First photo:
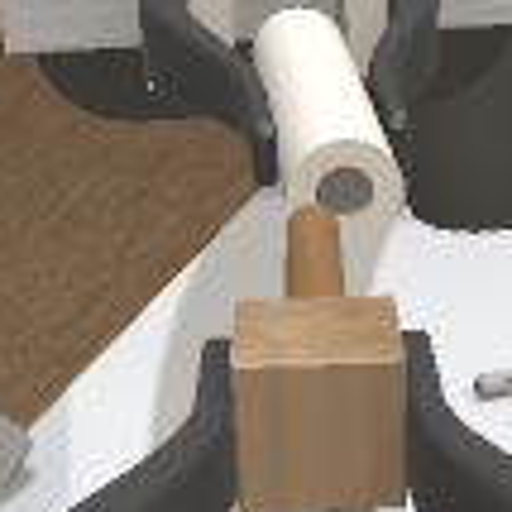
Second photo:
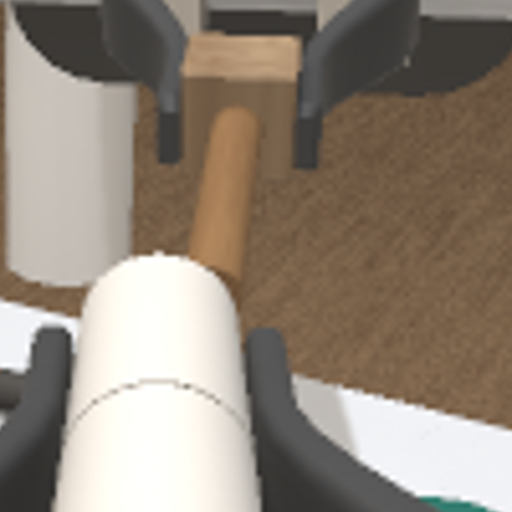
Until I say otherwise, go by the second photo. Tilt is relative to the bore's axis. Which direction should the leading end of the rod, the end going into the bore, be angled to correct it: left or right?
right
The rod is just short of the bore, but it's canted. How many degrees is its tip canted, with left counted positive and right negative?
+7°
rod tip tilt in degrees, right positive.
-7
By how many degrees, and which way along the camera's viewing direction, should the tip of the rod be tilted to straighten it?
9° toward the camera
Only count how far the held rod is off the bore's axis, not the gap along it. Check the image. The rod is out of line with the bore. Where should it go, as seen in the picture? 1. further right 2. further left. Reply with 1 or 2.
2
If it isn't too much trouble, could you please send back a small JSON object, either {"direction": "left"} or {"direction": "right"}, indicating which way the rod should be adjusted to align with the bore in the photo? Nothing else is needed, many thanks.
{"direction": "left"}
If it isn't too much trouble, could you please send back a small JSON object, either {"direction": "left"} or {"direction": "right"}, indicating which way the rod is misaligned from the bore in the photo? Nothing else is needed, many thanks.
{"direction": "right"}
